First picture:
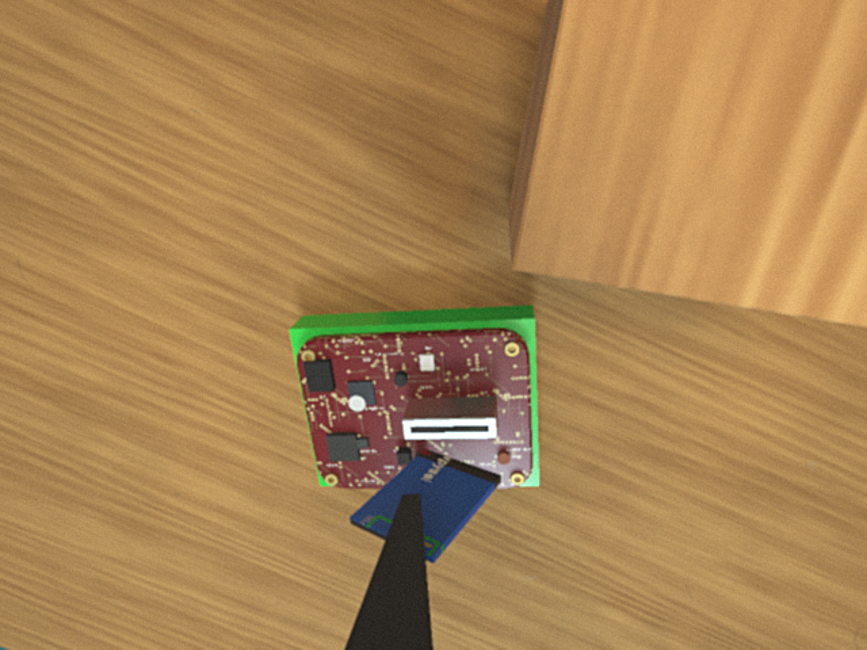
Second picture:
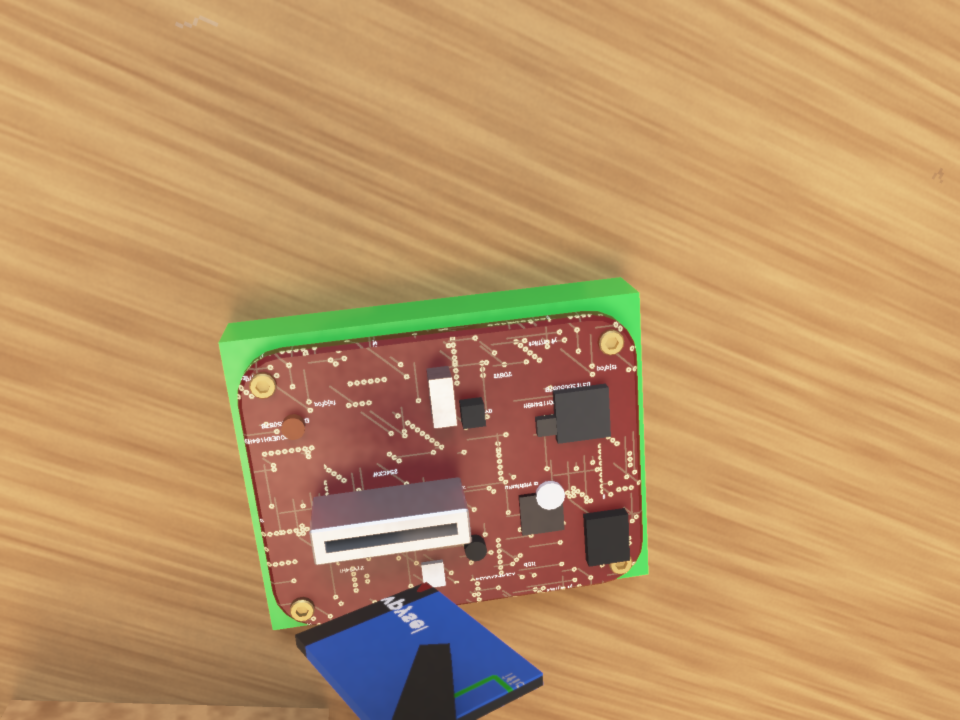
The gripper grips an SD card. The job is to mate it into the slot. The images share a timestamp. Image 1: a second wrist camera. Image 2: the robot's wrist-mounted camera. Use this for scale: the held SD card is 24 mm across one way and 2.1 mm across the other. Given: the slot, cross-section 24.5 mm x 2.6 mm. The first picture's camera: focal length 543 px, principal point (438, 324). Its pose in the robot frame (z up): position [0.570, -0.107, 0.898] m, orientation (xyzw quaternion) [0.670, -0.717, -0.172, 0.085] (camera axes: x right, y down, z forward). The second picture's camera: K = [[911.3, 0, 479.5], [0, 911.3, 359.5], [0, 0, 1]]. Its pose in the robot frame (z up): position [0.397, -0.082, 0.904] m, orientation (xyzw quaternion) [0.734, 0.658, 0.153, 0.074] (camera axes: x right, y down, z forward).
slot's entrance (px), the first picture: (449, 429)
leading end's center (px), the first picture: (462, 464)
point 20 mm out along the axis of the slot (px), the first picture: (442, 468)
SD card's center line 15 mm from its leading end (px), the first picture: (431, 496)
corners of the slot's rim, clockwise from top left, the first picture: (409, 426), (488, 424), (489, 432), (410, 433)
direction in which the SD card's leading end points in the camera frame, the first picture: [0.55, -0.34, 0.76]
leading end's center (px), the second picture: (363, 612)
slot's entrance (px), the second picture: (391, 537)
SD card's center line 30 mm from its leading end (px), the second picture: (465, 707)
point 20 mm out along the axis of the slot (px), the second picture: (396, 598)
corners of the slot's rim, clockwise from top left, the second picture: (323, 541), (457, 522), (458, 534), (325, 553)
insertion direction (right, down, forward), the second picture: [-0.13, -0.31, 0.94]
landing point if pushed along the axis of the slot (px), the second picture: (362, 549)
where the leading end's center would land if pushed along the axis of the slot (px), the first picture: (466, 424)
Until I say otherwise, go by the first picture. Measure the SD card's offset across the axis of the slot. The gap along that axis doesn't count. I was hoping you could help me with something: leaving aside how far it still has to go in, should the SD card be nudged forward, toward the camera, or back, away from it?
back
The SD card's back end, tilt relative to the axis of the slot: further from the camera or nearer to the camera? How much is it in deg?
further, 6 degrees
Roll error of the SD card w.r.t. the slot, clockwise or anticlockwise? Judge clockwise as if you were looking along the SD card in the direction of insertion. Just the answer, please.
clockwise
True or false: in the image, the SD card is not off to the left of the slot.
True
